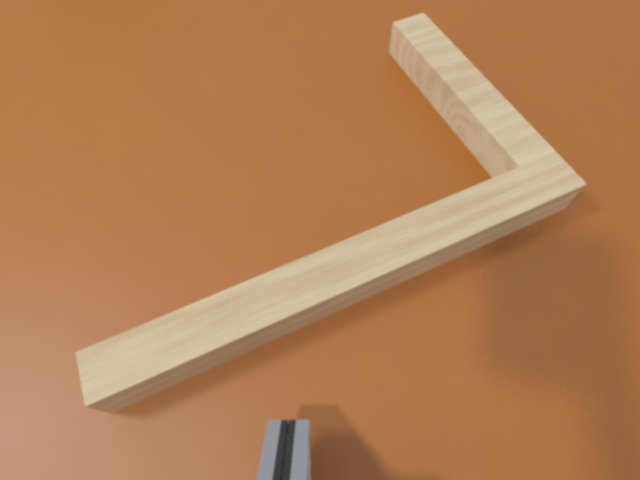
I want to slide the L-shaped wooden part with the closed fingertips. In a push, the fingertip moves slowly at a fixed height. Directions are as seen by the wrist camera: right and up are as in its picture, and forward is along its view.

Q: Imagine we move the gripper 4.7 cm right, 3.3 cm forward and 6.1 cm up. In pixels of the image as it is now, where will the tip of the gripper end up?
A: [438, 221]

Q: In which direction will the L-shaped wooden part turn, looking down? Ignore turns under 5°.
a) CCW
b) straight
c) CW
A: b

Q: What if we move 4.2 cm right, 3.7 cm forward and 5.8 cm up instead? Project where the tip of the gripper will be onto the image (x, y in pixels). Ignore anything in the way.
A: [419, 230]
